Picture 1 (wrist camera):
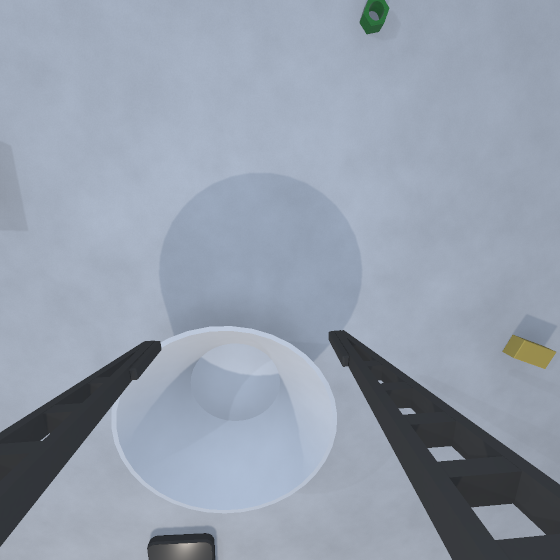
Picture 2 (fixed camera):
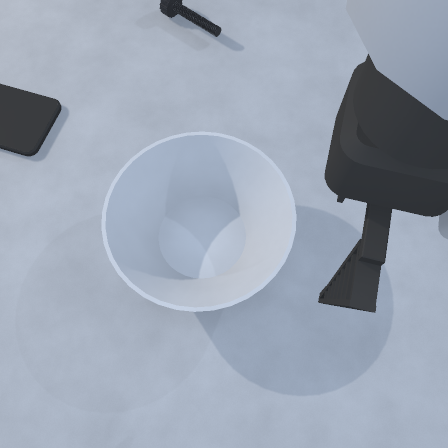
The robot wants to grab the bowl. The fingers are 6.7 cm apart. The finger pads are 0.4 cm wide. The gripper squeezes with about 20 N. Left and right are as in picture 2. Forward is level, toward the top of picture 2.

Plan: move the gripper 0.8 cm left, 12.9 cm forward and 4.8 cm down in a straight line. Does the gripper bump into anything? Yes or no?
No
